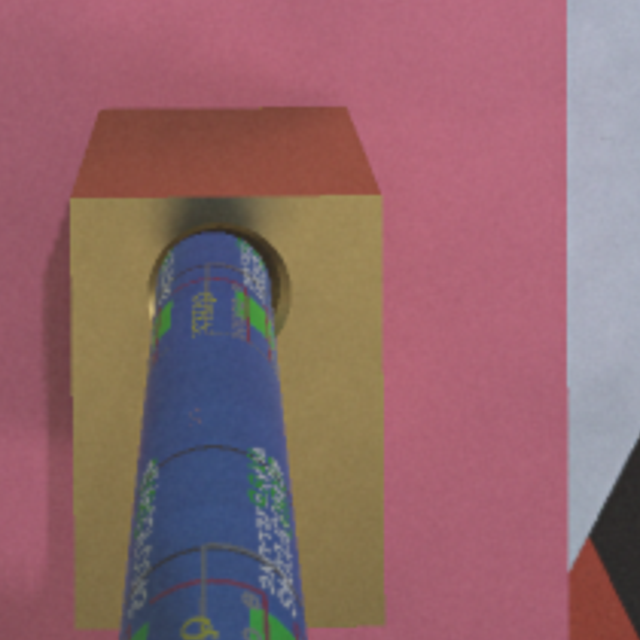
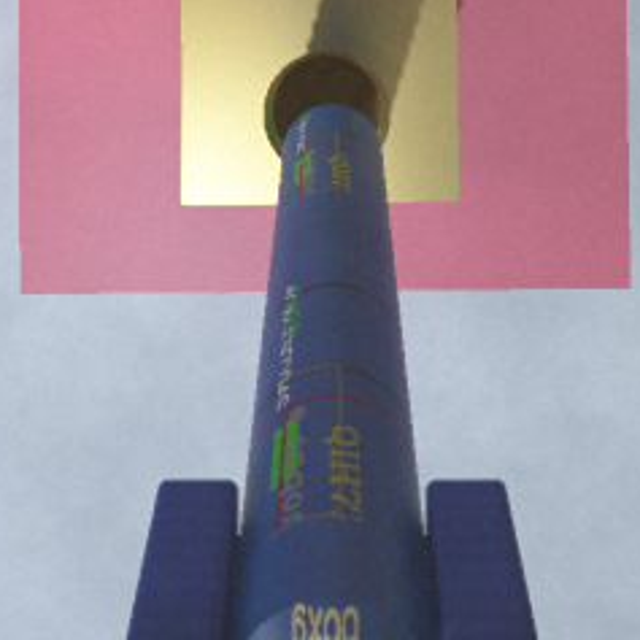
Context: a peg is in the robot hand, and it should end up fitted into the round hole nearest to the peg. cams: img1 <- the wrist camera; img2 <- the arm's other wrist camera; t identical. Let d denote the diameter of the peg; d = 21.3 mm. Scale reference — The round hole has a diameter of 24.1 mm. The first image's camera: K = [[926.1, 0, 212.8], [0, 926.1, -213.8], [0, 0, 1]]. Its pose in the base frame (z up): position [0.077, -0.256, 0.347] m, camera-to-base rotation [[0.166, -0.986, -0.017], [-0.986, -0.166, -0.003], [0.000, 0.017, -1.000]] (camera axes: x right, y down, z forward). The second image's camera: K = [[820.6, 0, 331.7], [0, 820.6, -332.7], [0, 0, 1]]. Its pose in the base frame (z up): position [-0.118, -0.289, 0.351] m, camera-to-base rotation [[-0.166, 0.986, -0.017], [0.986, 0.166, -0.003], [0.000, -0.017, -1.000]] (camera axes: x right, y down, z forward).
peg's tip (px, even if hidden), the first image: [212, 283]
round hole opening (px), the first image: [219, 294]
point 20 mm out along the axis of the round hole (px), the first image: [220, 359]
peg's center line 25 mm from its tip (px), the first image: [213, 371]
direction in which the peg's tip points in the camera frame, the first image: [0.00, -0.04, 1.00]
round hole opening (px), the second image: [326, 114]
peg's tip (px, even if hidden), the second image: [332, 151]
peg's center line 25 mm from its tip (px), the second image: [332, 226]
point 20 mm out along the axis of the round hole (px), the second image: [325, 168]
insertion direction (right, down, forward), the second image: [0.00, 0.02, 1.00]
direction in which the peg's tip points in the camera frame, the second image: [0.00, 0.04, 1.00]
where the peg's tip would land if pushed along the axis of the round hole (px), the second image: [332, 137]
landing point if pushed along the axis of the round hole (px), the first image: [212, 268]
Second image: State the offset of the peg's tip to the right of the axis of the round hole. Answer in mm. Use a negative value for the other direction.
1.3
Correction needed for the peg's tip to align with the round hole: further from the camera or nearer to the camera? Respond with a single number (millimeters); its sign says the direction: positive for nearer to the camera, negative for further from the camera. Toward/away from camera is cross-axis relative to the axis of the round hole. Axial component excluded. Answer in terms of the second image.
5.0
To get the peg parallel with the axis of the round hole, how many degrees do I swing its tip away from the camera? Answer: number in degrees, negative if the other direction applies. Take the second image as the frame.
-1
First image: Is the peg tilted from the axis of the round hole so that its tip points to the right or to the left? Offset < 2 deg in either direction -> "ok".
ok
